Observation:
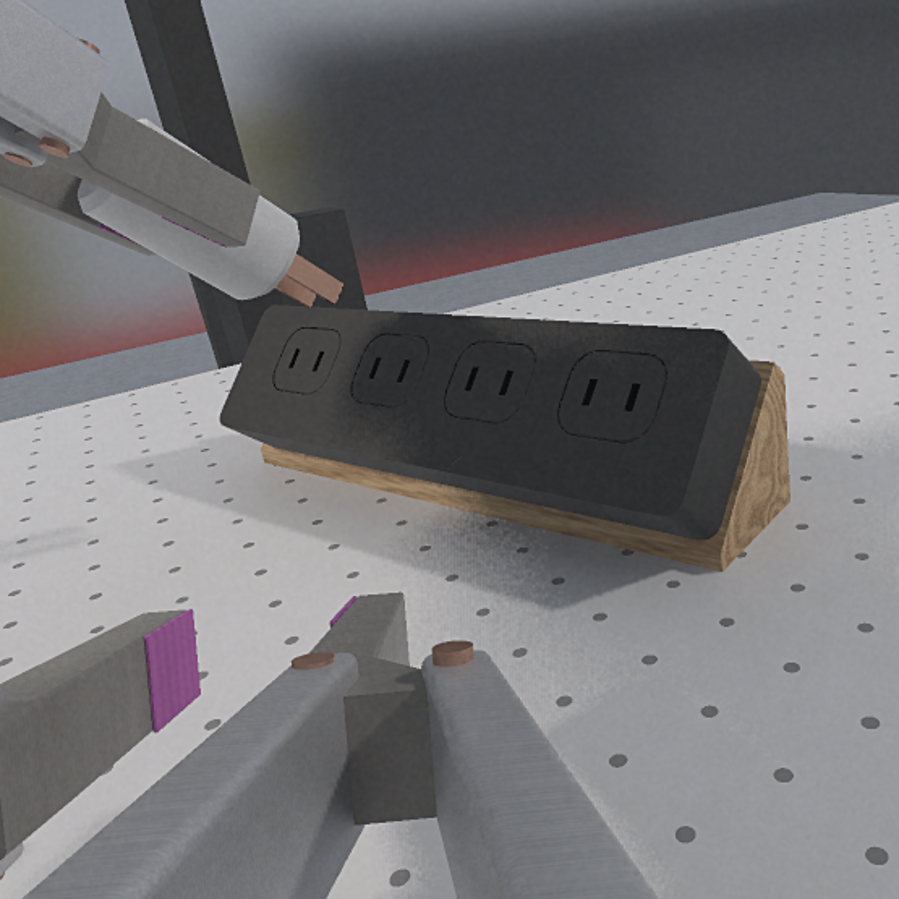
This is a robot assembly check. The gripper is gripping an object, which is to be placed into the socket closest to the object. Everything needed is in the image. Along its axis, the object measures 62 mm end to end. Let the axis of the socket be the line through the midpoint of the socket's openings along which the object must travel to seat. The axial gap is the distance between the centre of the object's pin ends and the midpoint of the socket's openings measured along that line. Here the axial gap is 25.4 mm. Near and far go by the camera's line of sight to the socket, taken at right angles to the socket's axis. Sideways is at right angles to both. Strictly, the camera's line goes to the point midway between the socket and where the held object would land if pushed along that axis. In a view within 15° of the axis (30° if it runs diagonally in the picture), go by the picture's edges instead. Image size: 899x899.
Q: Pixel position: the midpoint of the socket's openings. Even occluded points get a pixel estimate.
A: (389, 369)
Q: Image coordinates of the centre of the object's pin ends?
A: (326, 296)
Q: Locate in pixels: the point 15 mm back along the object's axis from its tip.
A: (280, 268)
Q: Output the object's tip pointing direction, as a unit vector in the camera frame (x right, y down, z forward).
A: [0.60, 0.39, 0.70]
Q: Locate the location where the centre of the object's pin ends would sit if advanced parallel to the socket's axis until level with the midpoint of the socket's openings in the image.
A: (390, 337)
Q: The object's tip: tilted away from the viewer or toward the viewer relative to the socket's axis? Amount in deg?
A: 8 deg toward
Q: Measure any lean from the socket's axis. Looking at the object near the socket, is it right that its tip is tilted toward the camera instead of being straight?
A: Yes
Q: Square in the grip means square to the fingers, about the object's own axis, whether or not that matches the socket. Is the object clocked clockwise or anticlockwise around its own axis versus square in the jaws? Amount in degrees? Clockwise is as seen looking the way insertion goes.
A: 1 deg clockwise
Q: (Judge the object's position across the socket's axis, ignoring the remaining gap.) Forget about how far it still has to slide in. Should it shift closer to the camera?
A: Yes
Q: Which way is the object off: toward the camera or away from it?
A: Away from the camera, 7.8 mm.
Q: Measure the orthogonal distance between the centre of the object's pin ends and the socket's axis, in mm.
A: 11.5
